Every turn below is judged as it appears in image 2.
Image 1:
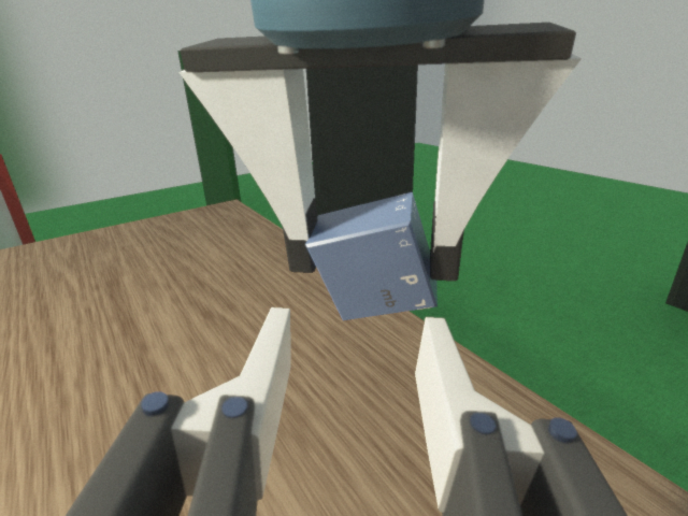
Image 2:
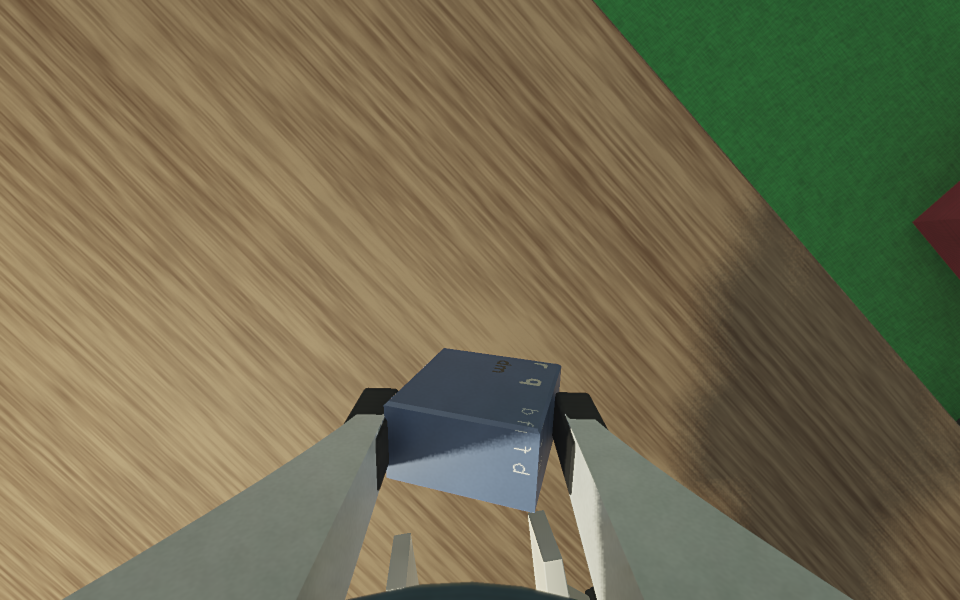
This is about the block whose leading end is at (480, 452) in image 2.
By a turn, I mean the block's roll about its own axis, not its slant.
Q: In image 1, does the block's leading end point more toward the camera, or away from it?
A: toward
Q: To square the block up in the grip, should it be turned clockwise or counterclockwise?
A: counterclockwise
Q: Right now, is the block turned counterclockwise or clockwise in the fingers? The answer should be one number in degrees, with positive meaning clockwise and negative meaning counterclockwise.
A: 17
